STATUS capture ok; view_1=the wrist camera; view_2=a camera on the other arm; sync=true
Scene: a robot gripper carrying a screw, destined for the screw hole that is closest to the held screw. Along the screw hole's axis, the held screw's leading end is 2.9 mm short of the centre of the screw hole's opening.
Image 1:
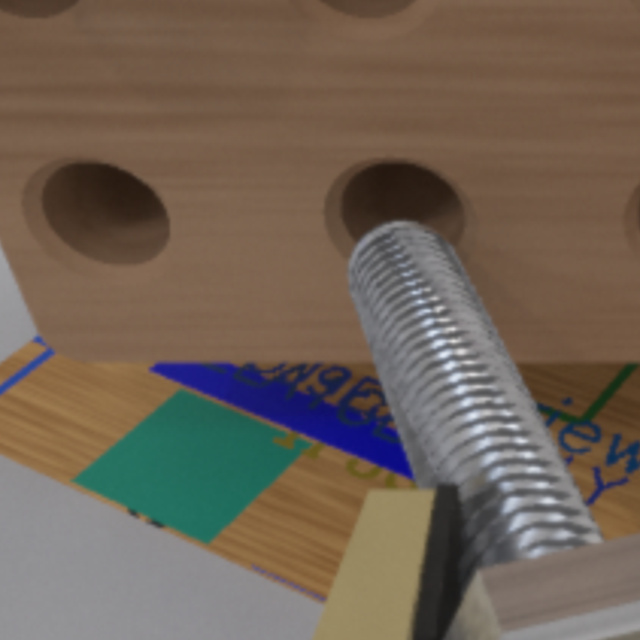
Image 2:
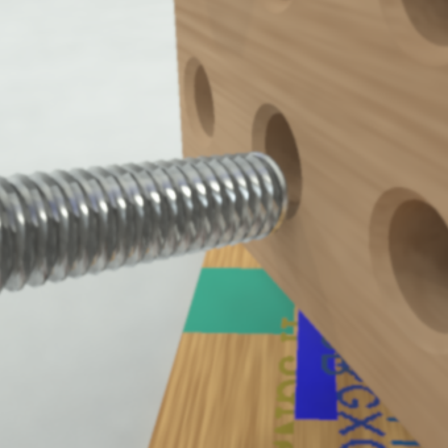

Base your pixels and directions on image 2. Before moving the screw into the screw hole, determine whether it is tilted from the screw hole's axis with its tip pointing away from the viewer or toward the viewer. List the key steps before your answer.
If it were straight, the screw would be seen about 69° from end-on
It's seen about 46° from end-on
Its back end leans 69 - 46 = 23° toward the viewer, so its tip points away from the viewer
So: away
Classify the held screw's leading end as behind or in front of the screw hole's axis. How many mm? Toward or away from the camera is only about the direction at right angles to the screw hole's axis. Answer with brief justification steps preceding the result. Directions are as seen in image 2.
Image 2: tip at (260, 194), screw hole at (274, 161)
Image 1: tip at (402, 270), screw hole at (401, 223)
Let g be the gap along the axis, d the offset away from image 2's camera, and s the offset downward in image 2
s ≈ 5.3 mm
In image 2 it looks 3.7 mm out along the axis: 0.92 g + 0.39 d - 0.01 s = 3.7
In image 1 it looks 1.6 mm across the axis (right is positive): -0.72 d + 0.69 s = 1.6
Solving: g = 2.9 mm, d = 2.9 mm
So: 2.9 mm behind
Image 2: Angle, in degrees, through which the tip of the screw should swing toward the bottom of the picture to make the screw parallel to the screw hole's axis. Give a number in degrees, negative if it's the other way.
-3
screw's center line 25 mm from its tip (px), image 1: (435, 347)
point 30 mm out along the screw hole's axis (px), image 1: (369, 363)
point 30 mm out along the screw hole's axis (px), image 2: (110, 193)
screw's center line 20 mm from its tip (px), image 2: (172, 207)
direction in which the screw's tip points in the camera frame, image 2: [0.70, 0.00, 0.72]
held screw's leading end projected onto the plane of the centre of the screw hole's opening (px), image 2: (274, 191)
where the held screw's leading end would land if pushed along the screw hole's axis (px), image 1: (404, 258)
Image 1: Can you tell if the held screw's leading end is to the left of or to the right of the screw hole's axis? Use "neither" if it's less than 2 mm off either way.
neither
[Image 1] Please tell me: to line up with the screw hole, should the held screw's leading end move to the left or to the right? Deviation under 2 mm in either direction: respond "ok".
ok
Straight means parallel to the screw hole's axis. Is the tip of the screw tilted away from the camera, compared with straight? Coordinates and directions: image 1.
Yes
